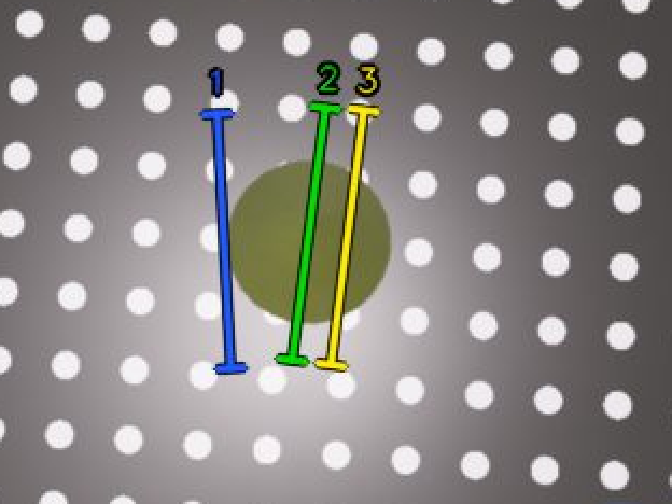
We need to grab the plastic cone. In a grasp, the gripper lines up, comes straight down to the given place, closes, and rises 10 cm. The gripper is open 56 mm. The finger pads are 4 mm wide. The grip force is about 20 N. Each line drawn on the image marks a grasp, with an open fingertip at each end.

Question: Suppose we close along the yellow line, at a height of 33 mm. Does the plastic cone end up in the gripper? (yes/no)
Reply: no
